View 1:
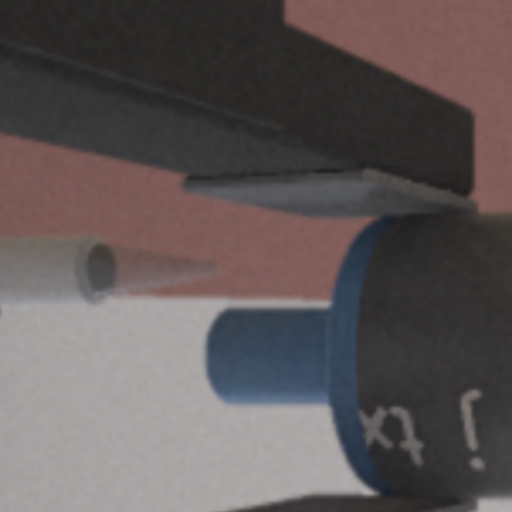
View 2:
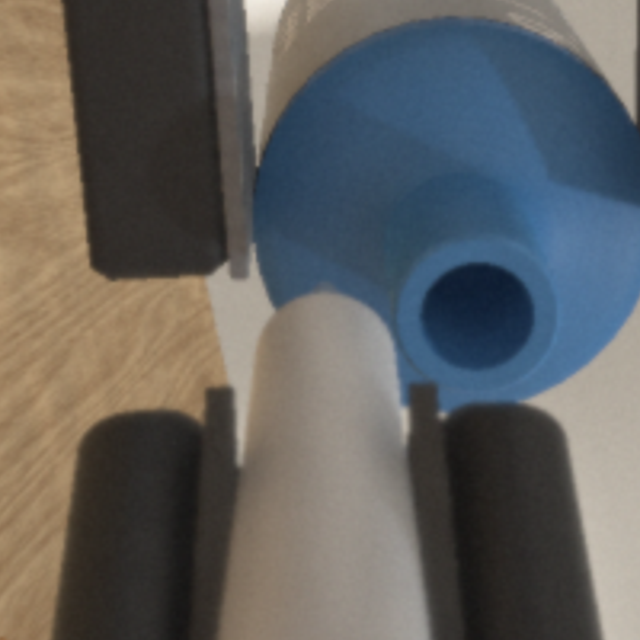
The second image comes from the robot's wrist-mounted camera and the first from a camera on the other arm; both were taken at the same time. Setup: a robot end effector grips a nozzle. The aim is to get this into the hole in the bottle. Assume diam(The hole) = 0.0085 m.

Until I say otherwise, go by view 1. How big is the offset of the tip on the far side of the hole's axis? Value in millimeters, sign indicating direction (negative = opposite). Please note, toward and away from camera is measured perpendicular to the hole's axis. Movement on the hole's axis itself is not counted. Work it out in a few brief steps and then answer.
View 1: tip at [216, 268], hole at [229, 356]
View 2: tip at [324, 290], hole at [477, 316]
Let g be the gap along the axis, d the offset away from view 1's camera, and s the offset downward in view 1
s ≈ -11.2 mm
In view 1 it looks 1.5 mm out along the axis: 0.86 g - 0.51 d - 0.02 s = 1.5
In view 2 it looks -4.3 mm out along the axis: 0.36 g + 0.91 d + 0.21 s = -4.3
Solving: g = 0.2 mm, d = -2.2 mm
Answer: -2.2

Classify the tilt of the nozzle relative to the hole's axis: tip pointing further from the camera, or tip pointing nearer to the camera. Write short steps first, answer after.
Tip at [216, 268]
20 mm back along its center line: [71, 270]
If it were straight, that would be at [77, 270]
The difference has a component of 6.9 px nearer to the camera
At about 5.09 px/mm, that's 6.9 / 5.09 = 1.4 mm
Its back end leans asin(1.4 / 20) = 4° that way, so its tip points further from the camera
Answer: further

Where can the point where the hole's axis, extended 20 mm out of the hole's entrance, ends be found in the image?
[92, 356]

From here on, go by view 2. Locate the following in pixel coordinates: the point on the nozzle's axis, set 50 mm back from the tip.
[324, 586]

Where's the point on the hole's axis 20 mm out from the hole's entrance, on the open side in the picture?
[503, 428]

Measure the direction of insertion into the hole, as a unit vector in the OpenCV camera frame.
[-0.01, -0.25, 0.97]

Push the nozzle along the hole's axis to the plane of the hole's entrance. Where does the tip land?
[324, 289]

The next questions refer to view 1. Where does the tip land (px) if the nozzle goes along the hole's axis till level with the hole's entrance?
[218, 268]
